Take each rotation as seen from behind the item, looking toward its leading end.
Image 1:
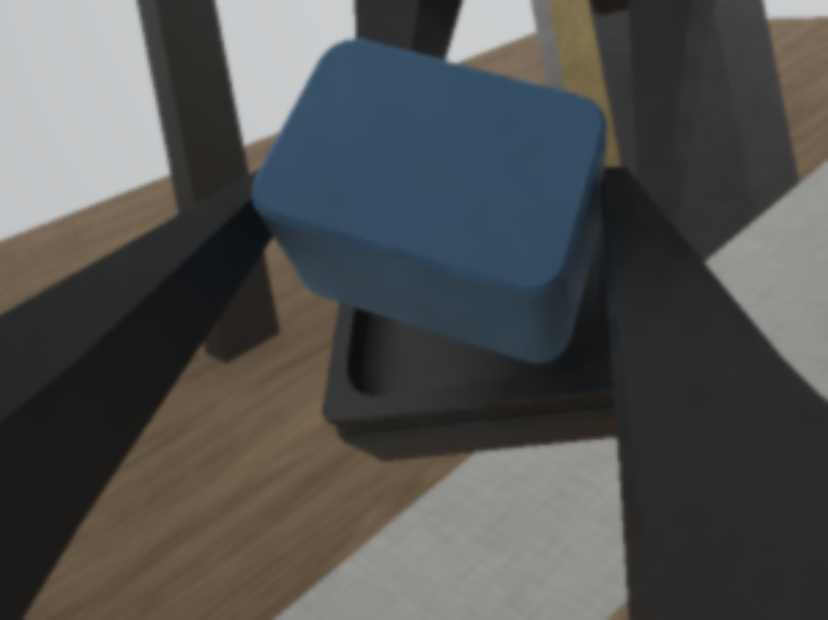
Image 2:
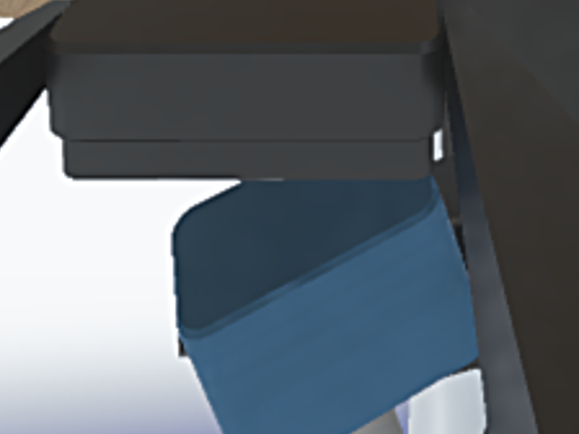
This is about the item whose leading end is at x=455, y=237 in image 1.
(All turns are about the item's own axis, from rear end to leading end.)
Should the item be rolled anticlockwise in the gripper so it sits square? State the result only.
yes
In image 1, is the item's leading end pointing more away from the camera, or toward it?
away
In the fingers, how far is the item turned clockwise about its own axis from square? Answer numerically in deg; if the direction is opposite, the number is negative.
16
